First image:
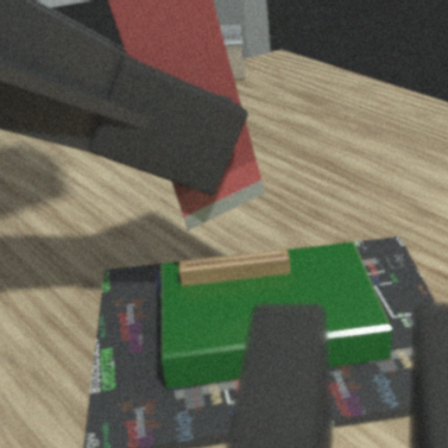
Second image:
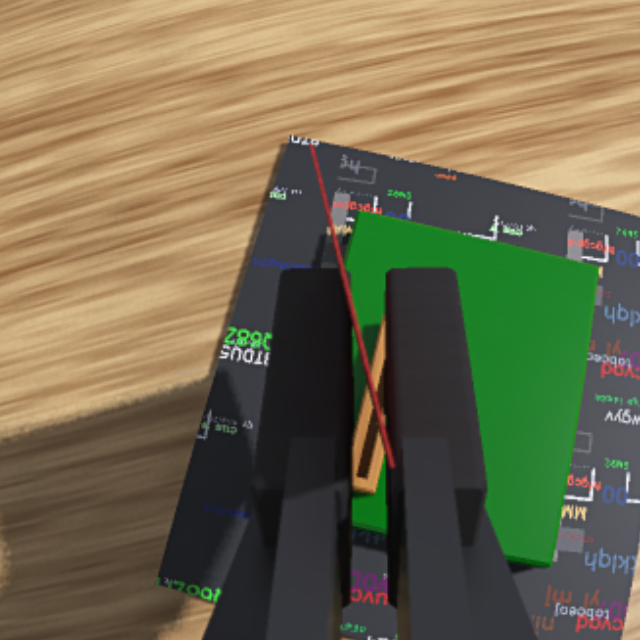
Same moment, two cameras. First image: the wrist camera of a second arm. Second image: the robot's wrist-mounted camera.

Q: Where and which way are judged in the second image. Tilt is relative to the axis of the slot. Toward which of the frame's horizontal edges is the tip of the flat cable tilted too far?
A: Toward the top edge

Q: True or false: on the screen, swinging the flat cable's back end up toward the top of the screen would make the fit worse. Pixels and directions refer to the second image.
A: False

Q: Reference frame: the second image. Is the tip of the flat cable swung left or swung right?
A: It's swung right.

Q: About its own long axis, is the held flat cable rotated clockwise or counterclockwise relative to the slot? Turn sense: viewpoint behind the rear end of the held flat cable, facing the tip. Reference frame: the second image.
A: Counterclockwise

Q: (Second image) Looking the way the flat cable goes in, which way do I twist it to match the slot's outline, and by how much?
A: Clockwise, 27°

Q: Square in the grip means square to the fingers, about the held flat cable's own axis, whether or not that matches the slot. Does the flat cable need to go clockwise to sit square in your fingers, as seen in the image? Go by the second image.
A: Yes
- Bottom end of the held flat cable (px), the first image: (227, 211)
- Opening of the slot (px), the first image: (234, 259)
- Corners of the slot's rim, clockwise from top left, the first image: (186, 263), (280, 252), (281, 255), (186, 266)
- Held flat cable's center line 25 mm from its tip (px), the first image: (200, 123)
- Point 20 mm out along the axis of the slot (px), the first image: (225, 193)
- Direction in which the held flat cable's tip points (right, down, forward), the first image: [0.18, 0.79, 0.59]
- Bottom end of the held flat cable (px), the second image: (366, 377)
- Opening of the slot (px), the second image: (379, 401)
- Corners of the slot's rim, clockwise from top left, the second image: (391, 326), (401, 329), (366, 478), (355, 476)
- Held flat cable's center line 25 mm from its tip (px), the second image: (362, 357)
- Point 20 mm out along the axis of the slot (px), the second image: (385, 370)
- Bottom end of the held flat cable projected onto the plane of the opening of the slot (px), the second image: (364, 397)
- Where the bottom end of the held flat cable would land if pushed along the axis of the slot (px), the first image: (233, 254)
